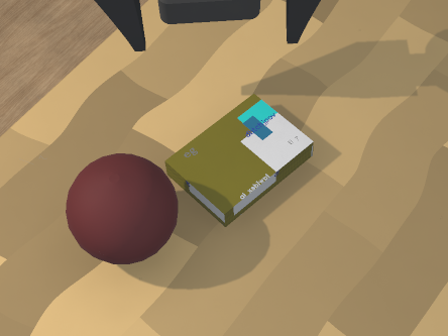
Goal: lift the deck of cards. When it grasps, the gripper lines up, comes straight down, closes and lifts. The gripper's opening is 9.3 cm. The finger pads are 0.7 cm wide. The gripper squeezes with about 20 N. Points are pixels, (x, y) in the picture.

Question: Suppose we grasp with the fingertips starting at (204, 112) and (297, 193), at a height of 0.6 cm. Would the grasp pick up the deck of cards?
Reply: Yes.
